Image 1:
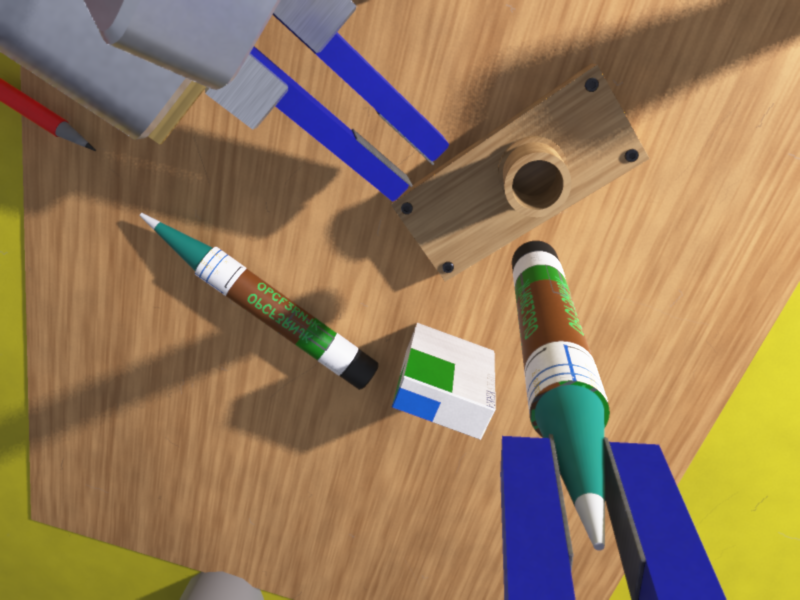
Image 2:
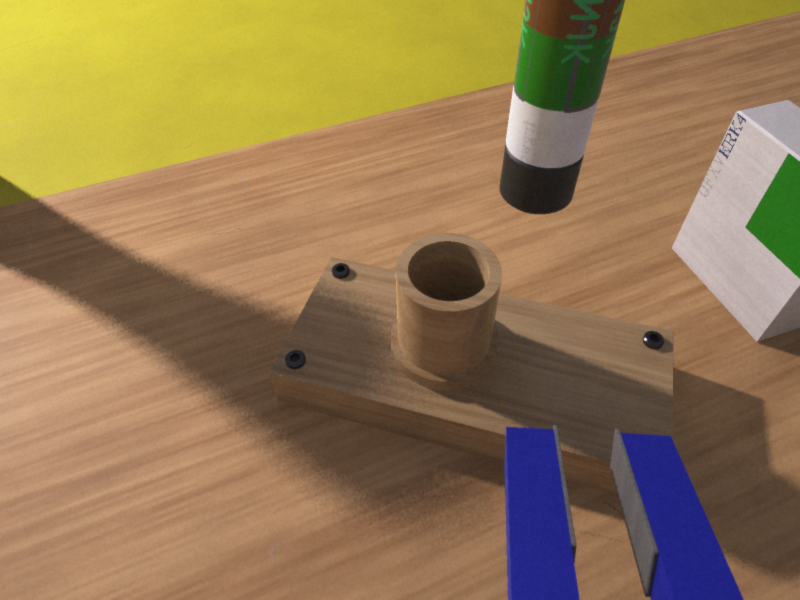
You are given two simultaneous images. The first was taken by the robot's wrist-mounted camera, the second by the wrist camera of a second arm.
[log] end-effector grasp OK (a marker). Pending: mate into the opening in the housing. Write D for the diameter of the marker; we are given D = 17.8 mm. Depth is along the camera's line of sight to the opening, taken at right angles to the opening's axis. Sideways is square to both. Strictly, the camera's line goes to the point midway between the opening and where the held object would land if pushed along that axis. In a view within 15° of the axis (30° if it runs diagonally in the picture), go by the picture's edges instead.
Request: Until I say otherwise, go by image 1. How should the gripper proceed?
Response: Move the marker 9 mm to the right and 27 mm toward the viewer. Then guide it straight in.
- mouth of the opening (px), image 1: [537, 185]
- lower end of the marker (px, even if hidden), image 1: [534, 261]
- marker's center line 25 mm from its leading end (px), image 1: [539, 285]
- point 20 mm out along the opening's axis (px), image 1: [542, 197]
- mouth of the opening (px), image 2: [448, 269]
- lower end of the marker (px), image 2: [535, 193]
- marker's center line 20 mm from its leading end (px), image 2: [549, 121]
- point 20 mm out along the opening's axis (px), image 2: [452, 205]
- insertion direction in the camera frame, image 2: [0.01, 0.65, 0.76]
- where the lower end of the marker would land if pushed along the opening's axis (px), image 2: [530, 218]
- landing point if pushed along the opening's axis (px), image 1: [533, 254]
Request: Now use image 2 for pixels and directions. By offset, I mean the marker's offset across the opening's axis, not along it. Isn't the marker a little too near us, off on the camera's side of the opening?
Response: No
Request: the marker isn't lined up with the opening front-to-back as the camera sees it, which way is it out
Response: back, away from the camera
